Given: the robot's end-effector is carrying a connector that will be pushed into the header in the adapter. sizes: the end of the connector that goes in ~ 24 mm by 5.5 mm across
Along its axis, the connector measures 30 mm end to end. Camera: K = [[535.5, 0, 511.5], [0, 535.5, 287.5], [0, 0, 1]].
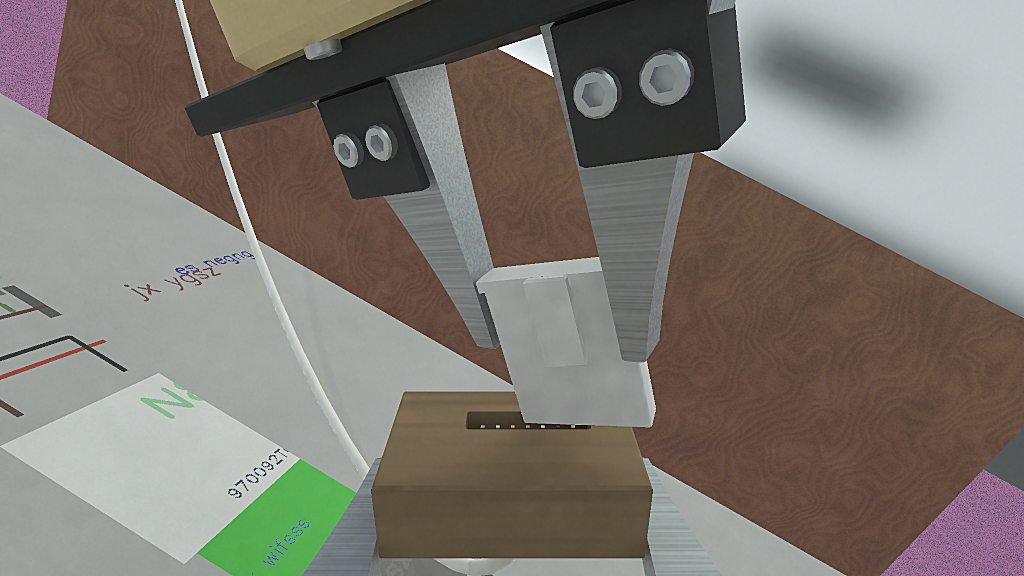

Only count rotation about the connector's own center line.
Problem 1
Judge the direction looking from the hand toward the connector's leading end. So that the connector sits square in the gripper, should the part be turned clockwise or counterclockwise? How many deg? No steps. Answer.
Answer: 11 degrees clockwise
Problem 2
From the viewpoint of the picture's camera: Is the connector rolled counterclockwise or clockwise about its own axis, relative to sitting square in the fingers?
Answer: Counterclockwise
